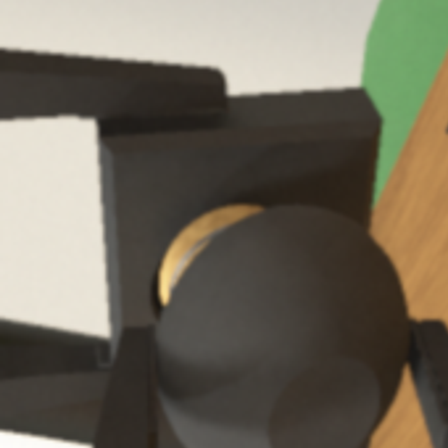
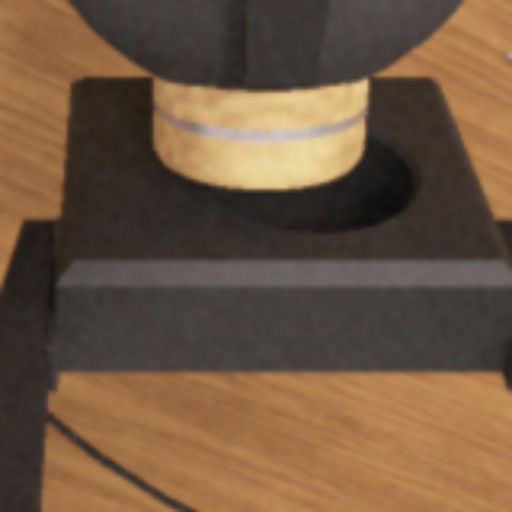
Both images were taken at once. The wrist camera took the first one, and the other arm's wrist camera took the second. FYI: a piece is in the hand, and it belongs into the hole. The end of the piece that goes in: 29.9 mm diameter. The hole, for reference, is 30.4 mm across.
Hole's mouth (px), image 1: (226, 290)
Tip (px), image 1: (228, 267)
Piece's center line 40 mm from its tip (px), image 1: (305, 387)
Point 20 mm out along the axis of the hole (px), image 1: (241, 348)
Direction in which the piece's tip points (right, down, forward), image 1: [-0.29, -0.58, 0.77]
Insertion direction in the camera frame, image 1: [-0.09, -0.61, 0.79]
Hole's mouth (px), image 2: (309, 168)
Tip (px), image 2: (257, 152)
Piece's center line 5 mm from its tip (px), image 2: (258, 119)
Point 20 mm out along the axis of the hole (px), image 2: (320, 45)
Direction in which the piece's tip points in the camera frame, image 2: [0.01, 0.92, 0.40]
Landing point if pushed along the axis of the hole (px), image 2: (256, 169)
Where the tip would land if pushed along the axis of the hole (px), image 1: (226, 259)
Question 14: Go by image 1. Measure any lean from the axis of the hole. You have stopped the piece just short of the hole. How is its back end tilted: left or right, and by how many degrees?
Right, 11°
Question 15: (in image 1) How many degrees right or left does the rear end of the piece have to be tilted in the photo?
11° left.
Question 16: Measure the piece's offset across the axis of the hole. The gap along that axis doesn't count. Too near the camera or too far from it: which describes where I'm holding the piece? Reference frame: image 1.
Too near the camera.
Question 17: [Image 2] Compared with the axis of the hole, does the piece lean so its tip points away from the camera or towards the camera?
Towards
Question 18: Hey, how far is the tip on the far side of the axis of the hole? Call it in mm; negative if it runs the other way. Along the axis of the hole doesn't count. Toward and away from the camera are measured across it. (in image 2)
-1.2
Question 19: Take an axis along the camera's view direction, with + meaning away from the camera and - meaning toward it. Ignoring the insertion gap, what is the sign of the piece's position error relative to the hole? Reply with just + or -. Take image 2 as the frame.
-
